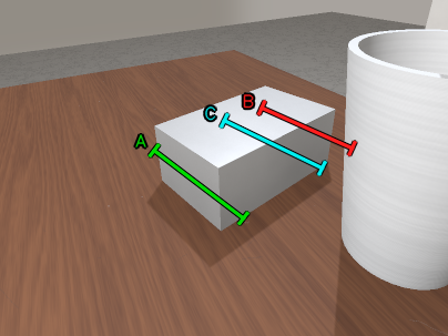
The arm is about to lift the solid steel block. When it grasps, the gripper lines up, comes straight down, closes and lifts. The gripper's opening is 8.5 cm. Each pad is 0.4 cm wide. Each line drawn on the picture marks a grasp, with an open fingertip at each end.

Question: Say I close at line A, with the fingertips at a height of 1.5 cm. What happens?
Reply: It swings in the fingers, since they grip too far from its center of mass.
